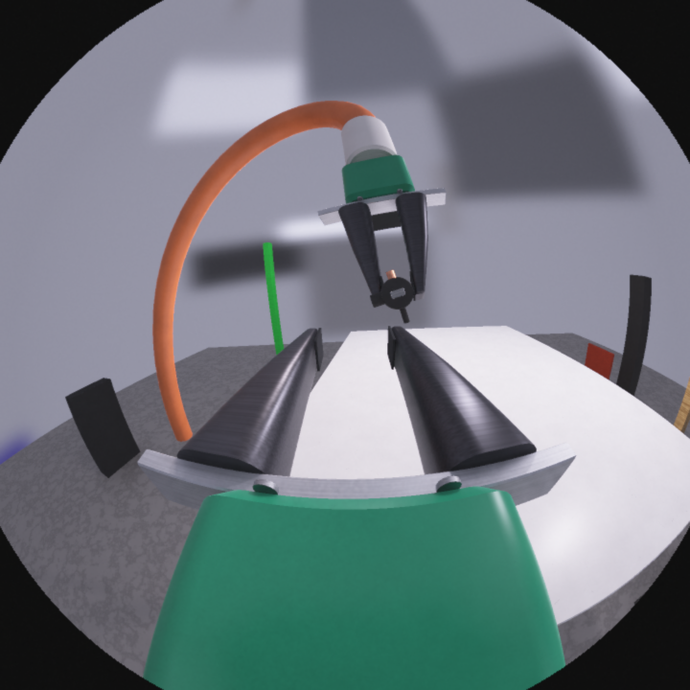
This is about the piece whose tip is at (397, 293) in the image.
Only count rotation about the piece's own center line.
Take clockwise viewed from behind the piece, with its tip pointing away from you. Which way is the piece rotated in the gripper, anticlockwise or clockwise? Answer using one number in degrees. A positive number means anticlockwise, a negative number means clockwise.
-10
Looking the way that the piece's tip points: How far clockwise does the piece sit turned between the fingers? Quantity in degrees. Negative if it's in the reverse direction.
10
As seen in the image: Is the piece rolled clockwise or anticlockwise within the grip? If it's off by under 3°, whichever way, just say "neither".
Anticlockwise
